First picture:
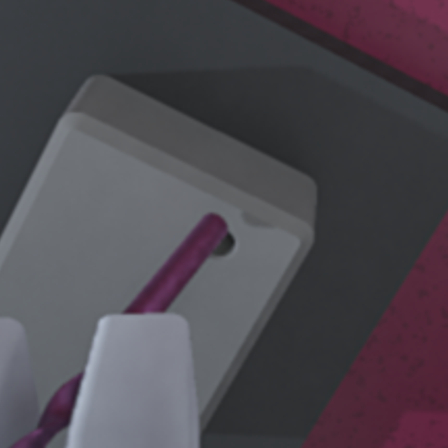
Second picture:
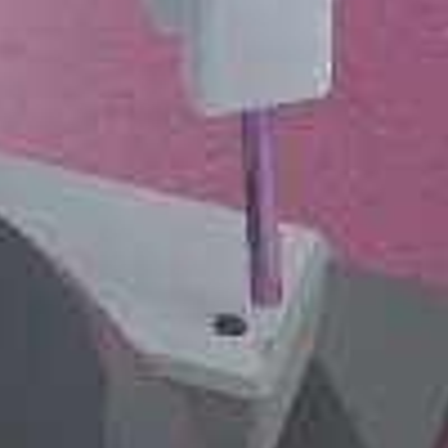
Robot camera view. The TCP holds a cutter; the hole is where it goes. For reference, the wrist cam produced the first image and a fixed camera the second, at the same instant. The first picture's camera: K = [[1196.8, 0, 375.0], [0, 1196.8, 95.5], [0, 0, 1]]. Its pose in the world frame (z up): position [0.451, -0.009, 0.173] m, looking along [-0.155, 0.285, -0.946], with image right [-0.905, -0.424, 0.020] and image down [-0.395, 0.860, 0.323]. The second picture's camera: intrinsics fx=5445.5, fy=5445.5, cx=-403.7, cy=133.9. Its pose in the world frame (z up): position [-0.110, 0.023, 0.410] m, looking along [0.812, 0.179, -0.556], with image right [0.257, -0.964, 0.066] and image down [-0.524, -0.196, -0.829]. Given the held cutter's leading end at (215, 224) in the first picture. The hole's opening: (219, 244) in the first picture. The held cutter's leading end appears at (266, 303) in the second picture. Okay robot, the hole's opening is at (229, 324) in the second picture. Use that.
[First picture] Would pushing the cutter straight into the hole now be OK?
Not yet. Swing the cutter's rear end 15.5° right and 10.0° towards the camera, pivoting on its leading end. Move the cutter 1 mm right and 4 mm away from the camera. Then slide it straight in.
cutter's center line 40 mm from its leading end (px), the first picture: (59, 416)
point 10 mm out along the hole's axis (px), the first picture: (211, 278)
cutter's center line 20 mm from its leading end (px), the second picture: (258, 147)
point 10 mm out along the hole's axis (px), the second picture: (240, 257)
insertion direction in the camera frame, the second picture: [-0.07, 0.83, 0.56]
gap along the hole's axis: 3 mm
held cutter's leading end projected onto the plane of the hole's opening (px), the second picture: (263, 322)
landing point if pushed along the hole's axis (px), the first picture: (217, 215)
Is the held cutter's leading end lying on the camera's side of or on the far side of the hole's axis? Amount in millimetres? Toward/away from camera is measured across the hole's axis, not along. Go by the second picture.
far side, 2 mm
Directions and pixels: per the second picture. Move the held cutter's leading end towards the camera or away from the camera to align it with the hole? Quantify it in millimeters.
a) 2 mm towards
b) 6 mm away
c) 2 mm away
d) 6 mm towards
a
